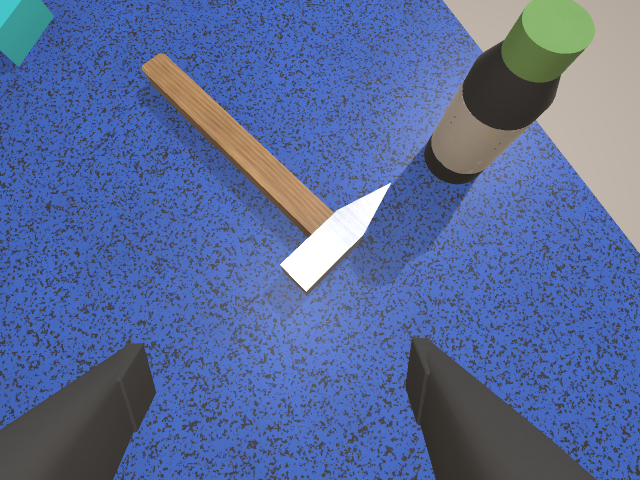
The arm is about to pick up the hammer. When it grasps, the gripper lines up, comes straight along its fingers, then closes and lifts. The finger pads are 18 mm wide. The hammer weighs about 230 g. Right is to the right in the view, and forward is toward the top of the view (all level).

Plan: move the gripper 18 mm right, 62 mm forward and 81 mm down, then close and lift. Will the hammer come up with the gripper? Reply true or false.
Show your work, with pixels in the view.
Open fingertips: (257, 242) and (394, 240)
Their height above the table: 12 mm
Way in: clear.
The fingers overlap it by 18 mm from their tips.
Width at the pads: 48 mm
Once gripped, the pads press on it head-on.
Weight: about 230 g
Center of mass: (320, 229)
The pads can hold that.
Answer: true
